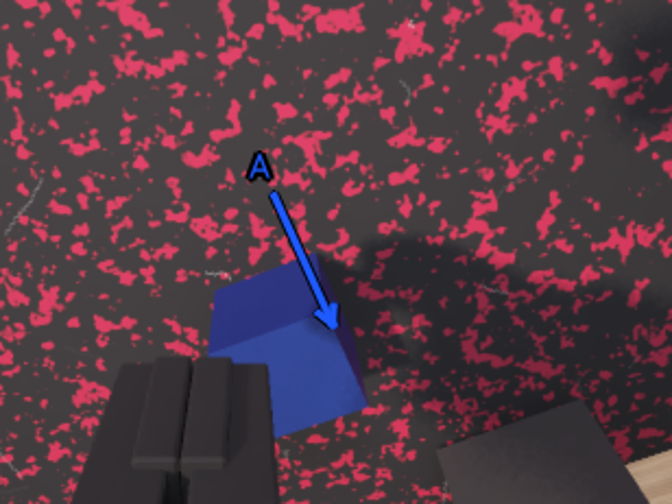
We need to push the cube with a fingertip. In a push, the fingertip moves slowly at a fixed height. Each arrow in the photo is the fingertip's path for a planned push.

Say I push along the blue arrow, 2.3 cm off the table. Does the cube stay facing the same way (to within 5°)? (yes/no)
no
